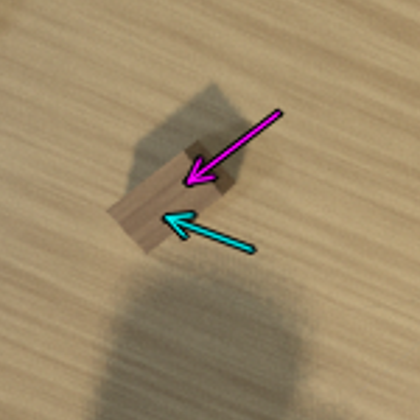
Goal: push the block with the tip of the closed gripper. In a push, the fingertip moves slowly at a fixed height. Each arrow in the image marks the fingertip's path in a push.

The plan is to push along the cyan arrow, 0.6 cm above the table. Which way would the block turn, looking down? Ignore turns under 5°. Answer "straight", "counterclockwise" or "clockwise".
clockwise
